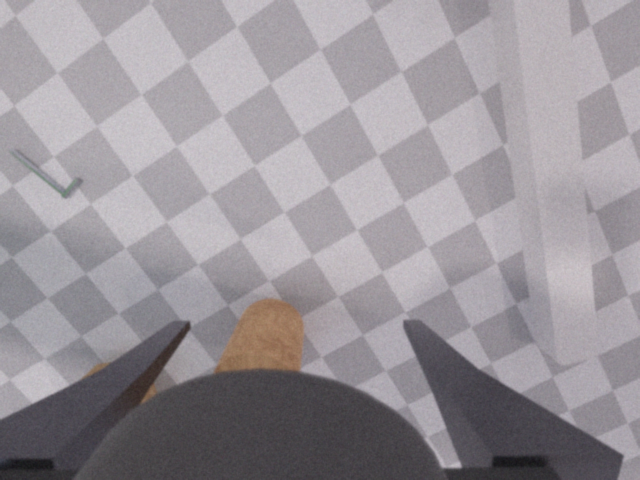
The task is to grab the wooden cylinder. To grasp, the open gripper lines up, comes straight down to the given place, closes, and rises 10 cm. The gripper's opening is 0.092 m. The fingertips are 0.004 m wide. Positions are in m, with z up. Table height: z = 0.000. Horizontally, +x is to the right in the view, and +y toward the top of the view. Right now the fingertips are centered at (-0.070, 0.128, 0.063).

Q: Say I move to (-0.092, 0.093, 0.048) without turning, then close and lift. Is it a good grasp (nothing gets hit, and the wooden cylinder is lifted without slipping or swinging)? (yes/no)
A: yes

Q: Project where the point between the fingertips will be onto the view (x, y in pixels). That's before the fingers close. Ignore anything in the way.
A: (255, 372)

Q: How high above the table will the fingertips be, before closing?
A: 0.048 m

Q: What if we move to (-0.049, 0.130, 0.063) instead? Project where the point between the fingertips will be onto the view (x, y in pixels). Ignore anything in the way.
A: (345, 320)

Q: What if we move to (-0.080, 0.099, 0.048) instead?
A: (278, 361)
